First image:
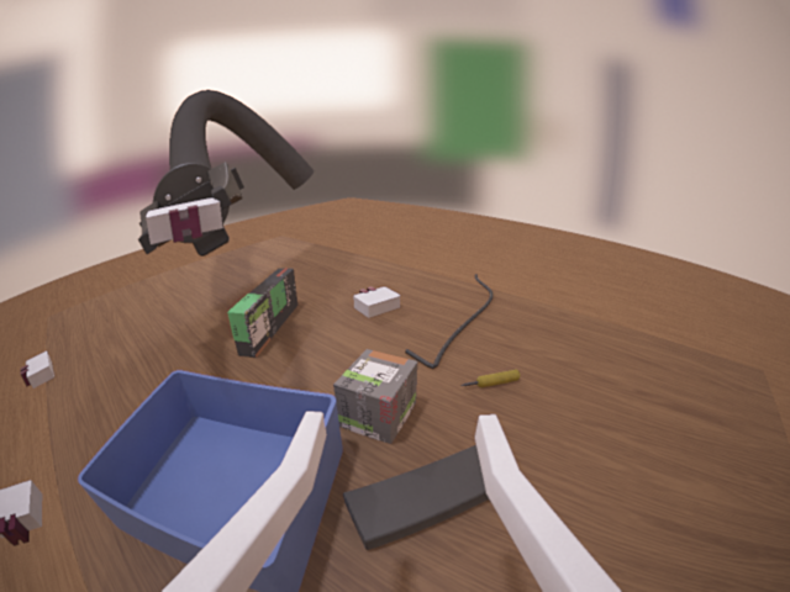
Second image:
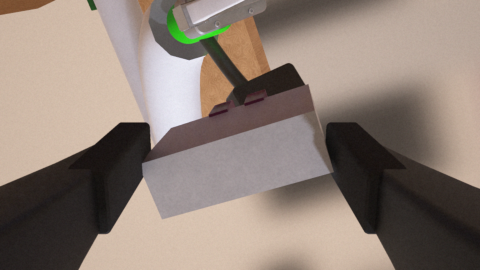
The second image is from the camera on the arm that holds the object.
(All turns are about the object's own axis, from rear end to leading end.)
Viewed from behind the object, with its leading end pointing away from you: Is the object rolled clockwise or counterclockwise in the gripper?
counterclockwise

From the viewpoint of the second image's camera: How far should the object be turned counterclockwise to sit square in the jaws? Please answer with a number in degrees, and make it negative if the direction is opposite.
-19

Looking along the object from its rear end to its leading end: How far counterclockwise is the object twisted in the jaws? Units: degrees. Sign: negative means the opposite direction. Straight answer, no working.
19
